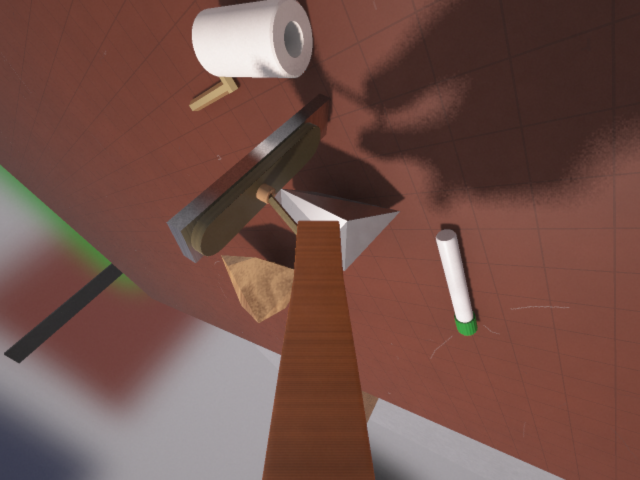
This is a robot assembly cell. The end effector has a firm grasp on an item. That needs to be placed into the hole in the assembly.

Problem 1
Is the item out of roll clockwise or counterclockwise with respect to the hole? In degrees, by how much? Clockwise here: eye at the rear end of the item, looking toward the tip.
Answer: Hard to tell from this view: probably between 12.0° clockwise and 47.0° counterclockwise. I'd look again from closer, or from another side.
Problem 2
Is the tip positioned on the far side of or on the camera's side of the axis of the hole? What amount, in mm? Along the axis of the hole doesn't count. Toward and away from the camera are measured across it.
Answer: 0 mm
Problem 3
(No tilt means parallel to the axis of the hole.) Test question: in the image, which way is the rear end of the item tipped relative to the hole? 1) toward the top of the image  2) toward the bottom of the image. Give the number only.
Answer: 2
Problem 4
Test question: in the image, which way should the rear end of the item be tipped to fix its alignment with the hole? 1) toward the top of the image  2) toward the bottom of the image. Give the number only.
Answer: 1
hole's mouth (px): (271, 196)
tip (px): (270, 198)
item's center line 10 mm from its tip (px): (285, 215)
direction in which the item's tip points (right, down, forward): [-0.64, -0.75, 0.19]
